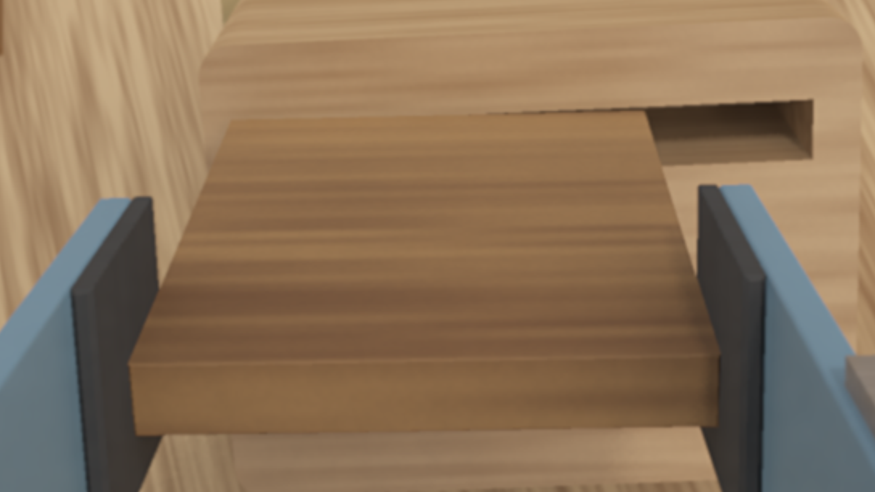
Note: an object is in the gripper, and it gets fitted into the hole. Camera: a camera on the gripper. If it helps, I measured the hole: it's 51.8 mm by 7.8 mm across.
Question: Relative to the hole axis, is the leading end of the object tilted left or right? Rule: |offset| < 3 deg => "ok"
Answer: ok
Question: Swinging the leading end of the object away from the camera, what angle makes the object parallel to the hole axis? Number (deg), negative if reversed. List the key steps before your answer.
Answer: Leading end at (437, 141)
50 mm back along its center line: (428, 310)
If it were straight, that would be at (430, 289)
The difference has a component of 21.6 px away from the camera
At about 9.74 px/mm, that's 21.6 / 9.74 = 2.2 mm
Its back end leans asin(2.2 / 50) = 3° that way, so its leading end points towards the camera
Final answer: 3
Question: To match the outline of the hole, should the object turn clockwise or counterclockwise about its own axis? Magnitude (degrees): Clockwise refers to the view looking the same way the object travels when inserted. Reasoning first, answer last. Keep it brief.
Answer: Across its leading end, its midline runs from (233, 145) to (643, 137)
Matched to the hole, that would run from (233, 150) to (643, 132)
So it's rolled about 1° clockwise
Final answer: 1 deg counterclockwise
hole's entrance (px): (603, 138)
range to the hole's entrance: 21.2 cm
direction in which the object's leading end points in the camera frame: [0.02, -0.33, 0.94]
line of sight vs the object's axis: 19 deg
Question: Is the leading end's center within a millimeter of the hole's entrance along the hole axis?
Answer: yes
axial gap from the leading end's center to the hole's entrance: 0.4 mm
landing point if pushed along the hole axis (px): (437, 140)
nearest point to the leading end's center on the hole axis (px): (603, 139)
